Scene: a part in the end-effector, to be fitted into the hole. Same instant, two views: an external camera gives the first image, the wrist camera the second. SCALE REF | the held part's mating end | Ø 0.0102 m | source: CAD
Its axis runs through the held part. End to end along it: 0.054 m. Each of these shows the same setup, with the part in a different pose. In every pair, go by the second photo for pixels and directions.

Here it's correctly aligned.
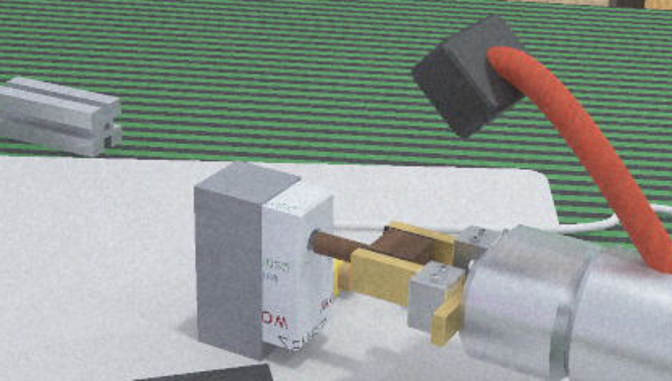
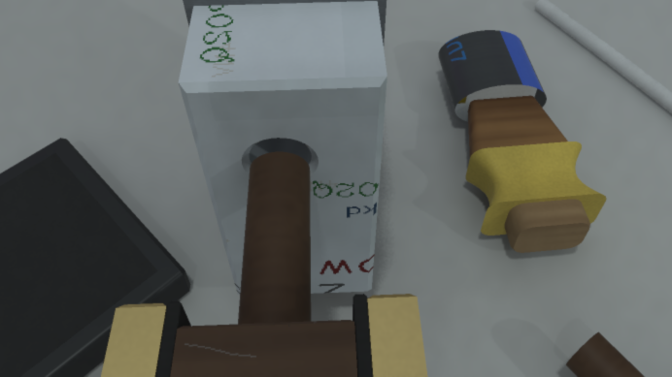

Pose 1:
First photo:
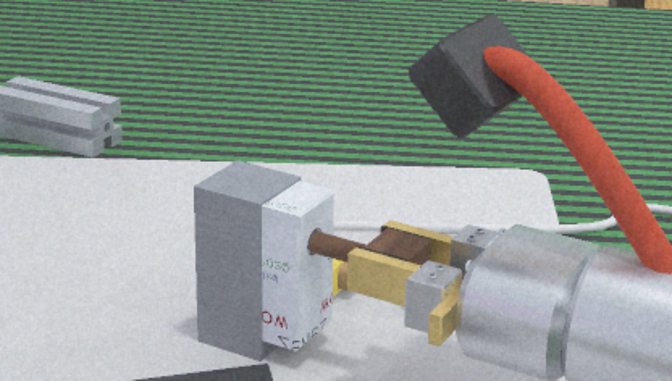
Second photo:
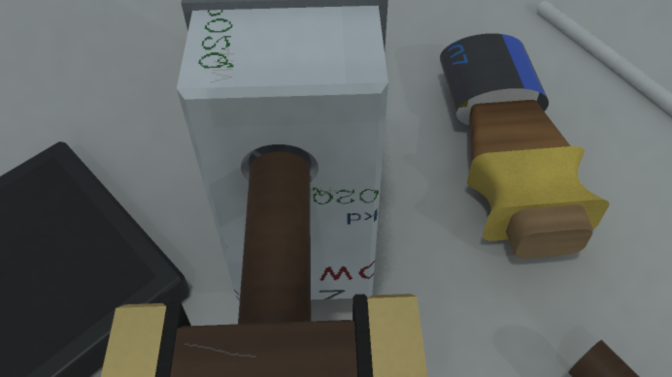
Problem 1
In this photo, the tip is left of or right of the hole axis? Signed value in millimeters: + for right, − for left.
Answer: 0
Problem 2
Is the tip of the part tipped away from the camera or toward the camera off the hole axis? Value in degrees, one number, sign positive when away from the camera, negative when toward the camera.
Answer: 0
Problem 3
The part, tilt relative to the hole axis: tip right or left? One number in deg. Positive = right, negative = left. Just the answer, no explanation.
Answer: 0
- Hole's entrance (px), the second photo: (279,168)
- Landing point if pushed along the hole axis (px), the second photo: (279,169)
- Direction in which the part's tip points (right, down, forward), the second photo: [-0.04, -0.73, 0.68]
